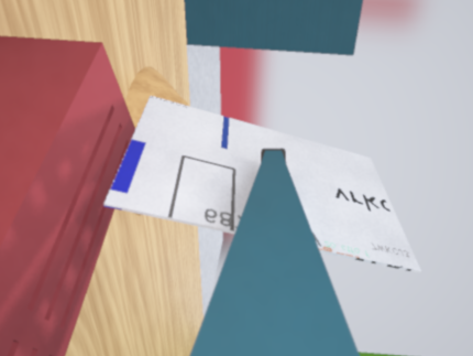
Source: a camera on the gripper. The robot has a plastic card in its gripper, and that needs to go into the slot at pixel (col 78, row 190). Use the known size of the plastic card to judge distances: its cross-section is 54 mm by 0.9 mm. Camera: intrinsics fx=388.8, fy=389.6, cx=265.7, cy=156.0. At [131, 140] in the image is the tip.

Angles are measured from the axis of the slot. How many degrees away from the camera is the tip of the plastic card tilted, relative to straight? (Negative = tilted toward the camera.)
-15°
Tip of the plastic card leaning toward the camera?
Yes
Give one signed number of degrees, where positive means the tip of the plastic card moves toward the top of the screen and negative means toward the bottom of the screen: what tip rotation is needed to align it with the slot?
-10
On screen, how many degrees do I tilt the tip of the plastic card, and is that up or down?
10°, down
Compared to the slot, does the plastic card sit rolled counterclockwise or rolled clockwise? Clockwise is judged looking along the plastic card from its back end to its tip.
clockwise
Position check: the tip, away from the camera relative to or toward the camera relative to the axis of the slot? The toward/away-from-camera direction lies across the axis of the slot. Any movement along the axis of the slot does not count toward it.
away
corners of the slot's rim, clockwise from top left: [112, 104], [114, 109], [32, 310], [27, 307]
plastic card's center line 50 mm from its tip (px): [292, 181]
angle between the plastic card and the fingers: 93 deg
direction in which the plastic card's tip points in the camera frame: [-0.94, -0.25, -0.23]
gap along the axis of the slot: 5.1 mm
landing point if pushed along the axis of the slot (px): [113, 138]
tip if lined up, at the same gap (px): [99, 192]
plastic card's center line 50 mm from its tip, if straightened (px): [306, 152]
